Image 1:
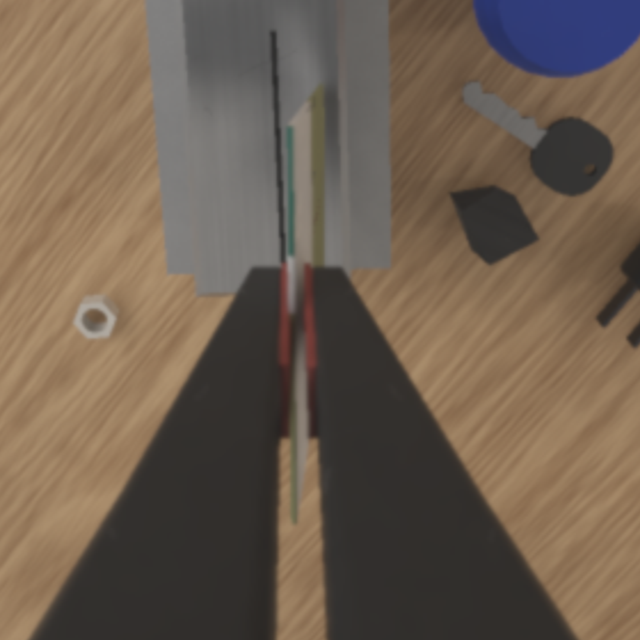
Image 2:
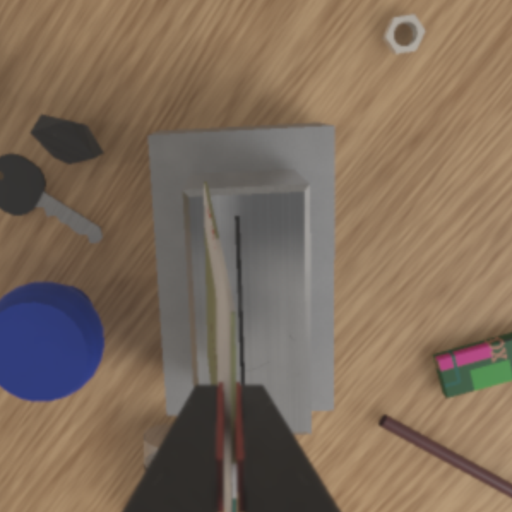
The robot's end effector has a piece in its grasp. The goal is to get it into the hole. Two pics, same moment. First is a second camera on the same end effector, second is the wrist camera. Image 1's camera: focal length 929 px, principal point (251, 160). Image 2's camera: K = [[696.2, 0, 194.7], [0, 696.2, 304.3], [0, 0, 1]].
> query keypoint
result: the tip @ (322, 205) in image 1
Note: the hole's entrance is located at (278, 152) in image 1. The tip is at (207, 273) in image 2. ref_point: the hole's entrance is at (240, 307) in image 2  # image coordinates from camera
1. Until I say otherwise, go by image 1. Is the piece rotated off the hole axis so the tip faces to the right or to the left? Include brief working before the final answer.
Tip at (322, 205)
50 mm back along its center line: (308, 262)
If it were straight, that would be at (331, 301)
The difference has a component of 21.8 px to the left
At about 5.93 px/mm, that's 21.8 / 5.93 = 3.7 mm
Its back end leans asin(3.7 / 50) = 4° that way, so its tip points to the right
So: right
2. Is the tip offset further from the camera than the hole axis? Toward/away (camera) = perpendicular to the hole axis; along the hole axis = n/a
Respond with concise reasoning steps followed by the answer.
Image 1: tip at (322, 205), hole at (278, 152)
Image 2: tip at (207, 273), hole at (240, 307)
Let g be the gap along the axis, d the offset away from image 1's camera, and s the offset to the right in image 1
s ≈ 9.3 mm
In image 1 it looks 11.2 mm out along the axis: 0.27 g + 0.96 d - 0.08 s = 11.2
In image 2 it looks -10.2 mm out along the axis: 0.28 g - 0.96 d - 0.04 s = -10.2
Solving: g = 3.8 mm, d = 11.4 mm
So: yes
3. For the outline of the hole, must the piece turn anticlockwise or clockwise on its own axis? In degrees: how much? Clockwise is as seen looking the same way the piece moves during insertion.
anticlockwise, 1°
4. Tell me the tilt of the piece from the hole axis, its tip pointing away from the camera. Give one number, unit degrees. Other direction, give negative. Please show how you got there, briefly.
Tip at (322, 205)
50 mm back along its center line: (308, 262)
If it were straight, that would be at (331, 301)
The difference has a component of 37.7 px nearer to the camera
At about 5.47 px/mm, that's 37.7 / 5.47 = 6.9 mm
Its back end leans asin(6.9 / 50) = 8° that way, so its tip points further from the camera
So: +8
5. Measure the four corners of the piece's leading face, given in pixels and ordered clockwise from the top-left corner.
(319, 89), (323, 89), (324, 317), (320, 317)
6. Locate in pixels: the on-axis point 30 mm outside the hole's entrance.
(276, 195)
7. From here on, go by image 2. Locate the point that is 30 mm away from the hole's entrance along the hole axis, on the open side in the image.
(242, 339)
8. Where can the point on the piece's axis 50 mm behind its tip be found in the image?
(219, 355)
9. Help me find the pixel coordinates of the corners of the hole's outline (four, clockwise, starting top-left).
(235, 219), (239, 219), (245, 388), (240, 389)
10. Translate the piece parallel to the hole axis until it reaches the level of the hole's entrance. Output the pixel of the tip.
(207, 270)
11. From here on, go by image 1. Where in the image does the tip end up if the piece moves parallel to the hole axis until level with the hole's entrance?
(321, 200)
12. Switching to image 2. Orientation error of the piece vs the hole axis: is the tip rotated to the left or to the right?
left
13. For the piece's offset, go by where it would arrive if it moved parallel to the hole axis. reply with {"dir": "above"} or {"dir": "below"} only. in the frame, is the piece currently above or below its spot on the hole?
{"dir": "above"}
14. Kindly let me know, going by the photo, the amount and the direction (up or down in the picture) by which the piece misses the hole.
Up, 11.0 mm
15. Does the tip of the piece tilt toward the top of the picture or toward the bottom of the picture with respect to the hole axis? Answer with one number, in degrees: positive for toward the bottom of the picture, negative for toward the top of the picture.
-8
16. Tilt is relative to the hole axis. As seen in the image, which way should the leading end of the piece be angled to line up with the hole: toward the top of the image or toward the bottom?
bottom
